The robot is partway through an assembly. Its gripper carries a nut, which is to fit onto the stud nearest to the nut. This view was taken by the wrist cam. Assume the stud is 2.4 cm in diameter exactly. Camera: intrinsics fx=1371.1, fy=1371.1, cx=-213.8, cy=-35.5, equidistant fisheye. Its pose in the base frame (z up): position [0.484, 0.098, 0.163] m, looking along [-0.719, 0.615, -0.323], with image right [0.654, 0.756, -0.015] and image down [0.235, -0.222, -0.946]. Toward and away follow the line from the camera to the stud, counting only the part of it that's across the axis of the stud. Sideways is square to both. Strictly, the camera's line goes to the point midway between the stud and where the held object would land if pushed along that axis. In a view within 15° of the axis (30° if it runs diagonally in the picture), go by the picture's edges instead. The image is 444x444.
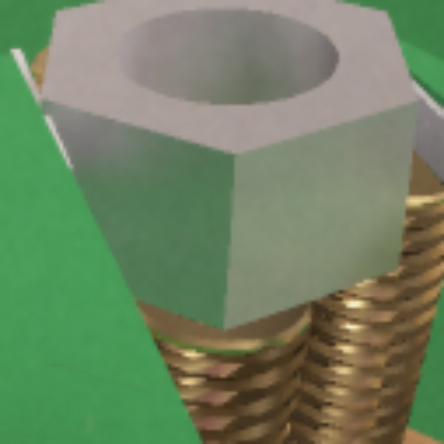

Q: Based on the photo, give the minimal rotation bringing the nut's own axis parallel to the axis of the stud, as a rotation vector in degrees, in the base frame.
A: [-5, 2, 0]
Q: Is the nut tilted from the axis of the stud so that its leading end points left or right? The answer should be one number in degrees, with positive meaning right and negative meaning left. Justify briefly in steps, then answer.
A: Leading end at (219, 216)
20 mm back along its center line: (226, 56)
If it were straight, that would be at (239, 53)
The difference has a component of 12.3 px left
At about 9.2 px/mm, that's 12.3 / 9.2 = 1.3 mm
Its top leans asin(1.3 / 20) = 4° that way, so its leading end points right
Final answer: +4
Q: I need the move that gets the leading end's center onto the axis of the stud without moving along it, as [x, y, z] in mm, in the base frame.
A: [0.2, 2.1, 0.0]
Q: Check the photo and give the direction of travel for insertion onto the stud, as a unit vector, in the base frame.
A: [0.00, 0.00, -1.00]
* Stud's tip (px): (218, 289)
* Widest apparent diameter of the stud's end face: 181 px
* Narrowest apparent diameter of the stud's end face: 96 px
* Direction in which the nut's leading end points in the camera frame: [0.10, 0.93, 0.35]
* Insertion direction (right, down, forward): [0.02, 0.95, 0.32]
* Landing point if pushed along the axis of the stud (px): (207, 296)
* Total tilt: 5°
